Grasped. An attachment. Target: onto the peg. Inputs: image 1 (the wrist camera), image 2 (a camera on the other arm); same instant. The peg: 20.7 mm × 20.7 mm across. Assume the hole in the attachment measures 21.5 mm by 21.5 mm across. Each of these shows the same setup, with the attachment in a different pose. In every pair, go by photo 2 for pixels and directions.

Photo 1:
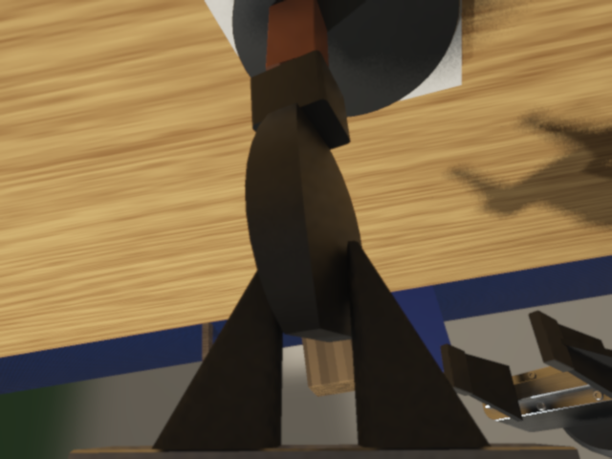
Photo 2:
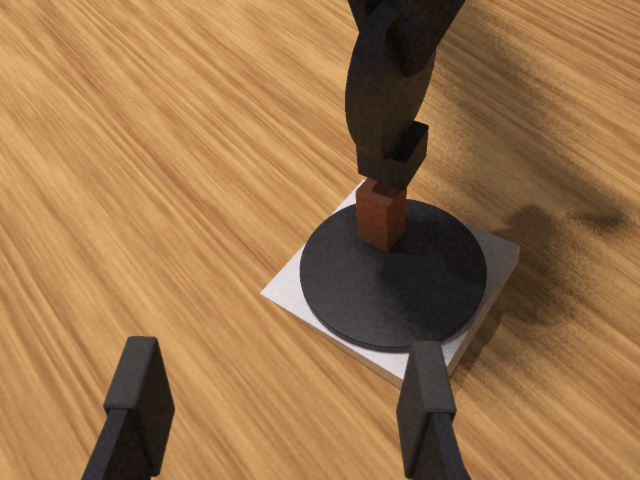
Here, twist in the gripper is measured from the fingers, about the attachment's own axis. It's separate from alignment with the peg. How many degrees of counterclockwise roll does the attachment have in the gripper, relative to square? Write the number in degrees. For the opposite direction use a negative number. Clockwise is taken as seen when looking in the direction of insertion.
22.3
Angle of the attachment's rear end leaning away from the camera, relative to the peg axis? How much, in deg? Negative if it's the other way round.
-6.6
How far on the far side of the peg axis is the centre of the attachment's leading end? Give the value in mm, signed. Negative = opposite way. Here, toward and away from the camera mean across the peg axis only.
4
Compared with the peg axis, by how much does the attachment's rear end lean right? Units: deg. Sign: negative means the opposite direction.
-0.5
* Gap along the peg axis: 13 mm

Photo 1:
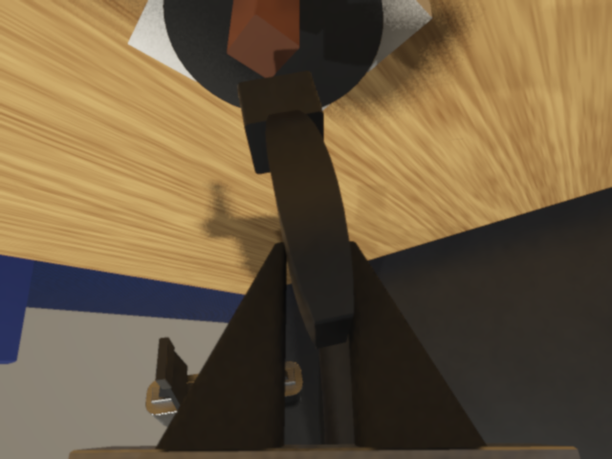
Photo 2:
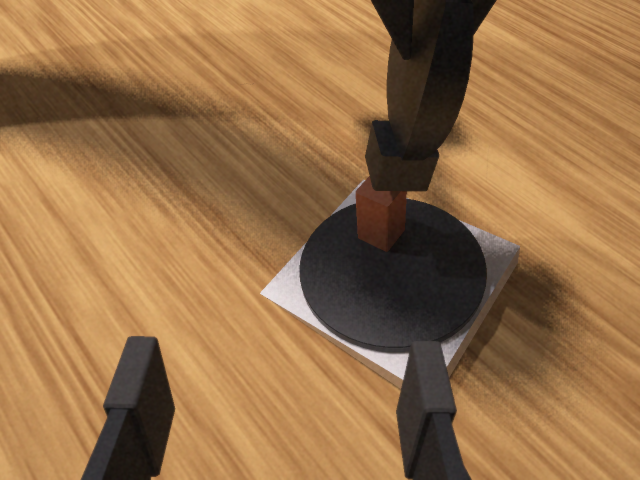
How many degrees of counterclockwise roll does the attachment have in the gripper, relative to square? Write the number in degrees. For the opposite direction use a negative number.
0.2
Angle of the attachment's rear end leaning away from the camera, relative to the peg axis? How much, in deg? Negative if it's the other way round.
3.8
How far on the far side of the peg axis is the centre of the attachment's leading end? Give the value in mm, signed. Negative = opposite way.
-9
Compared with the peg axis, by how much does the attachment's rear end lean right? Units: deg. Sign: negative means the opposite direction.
10.9
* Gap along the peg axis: 19 mm
